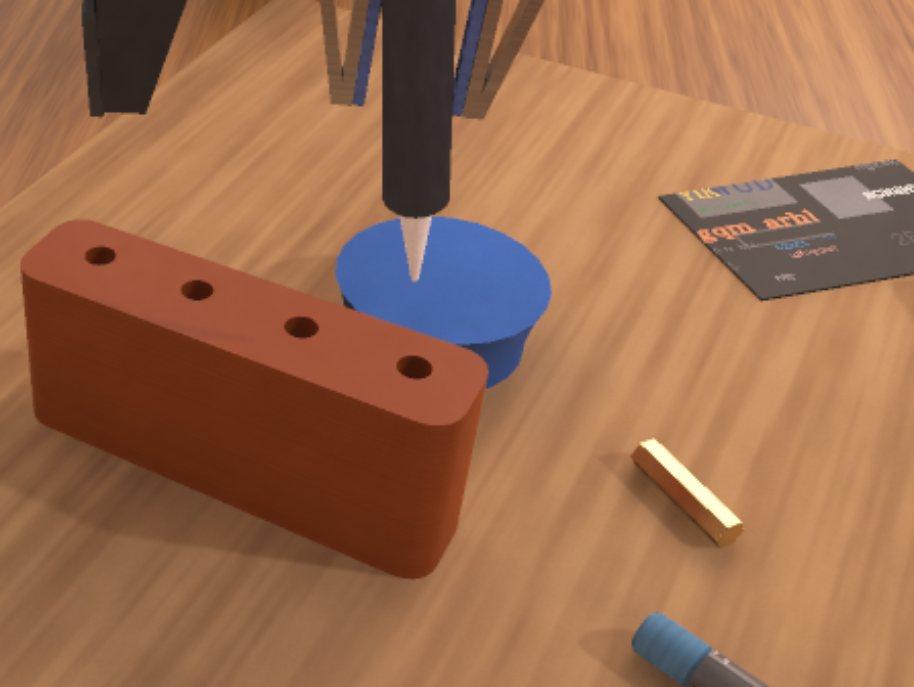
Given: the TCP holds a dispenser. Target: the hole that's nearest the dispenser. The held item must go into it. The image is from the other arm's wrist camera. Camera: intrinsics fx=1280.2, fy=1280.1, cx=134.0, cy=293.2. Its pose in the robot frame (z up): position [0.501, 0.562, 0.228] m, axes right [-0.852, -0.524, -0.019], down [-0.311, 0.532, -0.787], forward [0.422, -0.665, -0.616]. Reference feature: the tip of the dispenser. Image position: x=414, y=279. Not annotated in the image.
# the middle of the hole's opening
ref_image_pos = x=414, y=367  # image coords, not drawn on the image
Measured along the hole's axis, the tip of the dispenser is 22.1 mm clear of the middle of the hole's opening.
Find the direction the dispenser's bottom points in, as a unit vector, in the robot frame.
[-0.09, -0.04, -0.99]

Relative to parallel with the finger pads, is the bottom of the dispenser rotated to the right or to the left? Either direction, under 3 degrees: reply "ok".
right

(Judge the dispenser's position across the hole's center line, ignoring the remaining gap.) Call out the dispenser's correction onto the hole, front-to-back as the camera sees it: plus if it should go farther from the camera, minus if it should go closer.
-1.3 mm

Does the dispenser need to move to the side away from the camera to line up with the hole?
No

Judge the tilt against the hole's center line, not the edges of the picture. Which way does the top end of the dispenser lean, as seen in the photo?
Left

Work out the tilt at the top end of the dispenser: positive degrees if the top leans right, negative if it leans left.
-5.9°

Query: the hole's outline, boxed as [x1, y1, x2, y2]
[396, 355, 432, 379]

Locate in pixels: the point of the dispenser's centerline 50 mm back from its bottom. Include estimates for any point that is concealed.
x=418, y=56

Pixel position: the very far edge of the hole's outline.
x=416, y=355

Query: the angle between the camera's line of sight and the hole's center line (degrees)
49.5 degrees

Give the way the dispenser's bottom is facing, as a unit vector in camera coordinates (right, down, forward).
[0.12, 0.79, 0.60]

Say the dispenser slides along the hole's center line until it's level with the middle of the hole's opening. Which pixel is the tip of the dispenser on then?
x=402, y=361

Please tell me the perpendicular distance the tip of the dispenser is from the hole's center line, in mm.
2.9 mm
